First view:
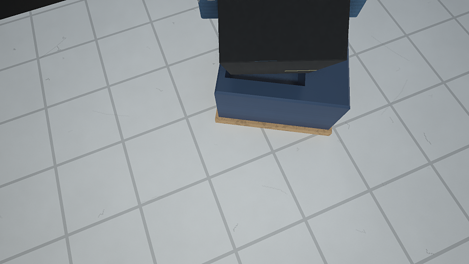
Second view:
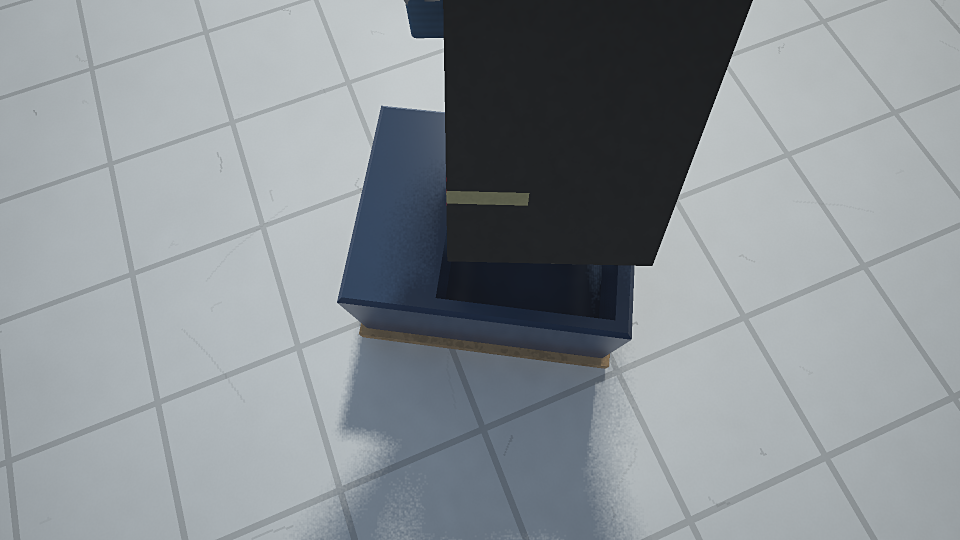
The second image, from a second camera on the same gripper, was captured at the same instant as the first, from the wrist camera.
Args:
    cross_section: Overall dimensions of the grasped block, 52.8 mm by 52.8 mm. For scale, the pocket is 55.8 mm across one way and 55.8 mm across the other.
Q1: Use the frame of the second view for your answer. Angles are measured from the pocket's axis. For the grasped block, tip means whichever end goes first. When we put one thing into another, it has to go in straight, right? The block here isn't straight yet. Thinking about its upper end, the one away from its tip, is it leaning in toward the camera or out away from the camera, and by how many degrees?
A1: Out away from the camera, 28 degrees.
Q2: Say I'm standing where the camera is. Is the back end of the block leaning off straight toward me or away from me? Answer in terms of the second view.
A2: Away
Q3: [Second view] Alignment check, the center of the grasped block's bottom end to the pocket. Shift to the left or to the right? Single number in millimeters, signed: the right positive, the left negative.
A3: -0.7
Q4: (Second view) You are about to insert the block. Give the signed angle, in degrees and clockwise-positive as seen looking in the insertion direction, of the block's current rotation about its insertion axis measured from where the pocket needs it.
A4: -7°
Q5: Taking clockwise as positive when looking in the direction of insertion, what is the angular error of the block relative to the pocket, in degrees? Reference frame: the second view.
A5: -7°
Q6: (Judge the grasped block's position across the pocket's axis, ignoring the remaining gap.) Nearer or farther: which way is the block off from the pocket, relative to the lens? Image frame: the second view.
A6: Farther
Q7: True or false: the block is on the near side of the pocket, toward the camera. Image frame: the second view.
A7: False
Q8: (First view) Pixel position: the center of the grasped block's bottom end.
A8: (269, 33)
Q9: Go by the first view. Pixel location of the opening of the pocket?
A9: (267, 48)
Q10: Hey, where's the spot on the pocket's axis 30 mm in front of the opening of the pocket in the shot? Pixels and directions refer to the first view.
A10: (273, 16)
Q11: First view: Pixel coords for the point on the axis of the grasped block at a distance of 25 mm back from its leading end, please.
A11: (273, 22)
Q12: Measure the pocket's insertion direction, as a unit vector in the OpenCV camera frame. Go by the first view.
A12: [0.01, 0.33, 0.94]
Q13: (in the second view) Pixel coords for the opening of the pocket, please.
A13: (533, 226)
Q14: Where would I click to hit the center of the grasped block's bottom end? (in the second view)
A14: (540, 203)
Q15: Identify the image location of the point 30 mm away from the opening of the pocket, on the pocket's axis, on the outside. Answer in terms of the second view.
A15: (543, 182)
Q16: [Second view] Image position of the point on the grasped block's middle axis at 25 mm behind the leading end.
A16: (552, 125)
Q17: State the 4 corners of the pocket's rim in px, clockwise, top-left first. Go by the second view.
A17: (460, 142), (623, 160), (615, 320), (435, 298)
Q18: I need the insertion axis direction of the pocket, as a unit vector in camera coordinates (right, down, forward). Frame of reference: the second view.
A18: [0.02, 0.31, 0.95]
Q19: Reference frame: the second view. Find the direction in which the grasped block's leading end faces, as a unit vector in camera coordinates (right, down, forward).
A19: [-0.03, 0.72, 0.69]
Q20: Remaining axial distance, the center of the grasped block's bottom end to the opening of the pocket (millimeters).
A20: 16.2 mm
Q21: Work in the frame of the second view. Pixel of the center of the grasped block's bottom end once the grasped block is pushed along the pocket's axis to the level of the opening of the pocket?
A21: (535, 224)
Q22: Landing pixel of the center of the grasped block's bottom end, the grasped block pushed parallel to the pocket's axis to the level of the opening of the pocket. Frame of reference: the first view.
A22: (266, 49)
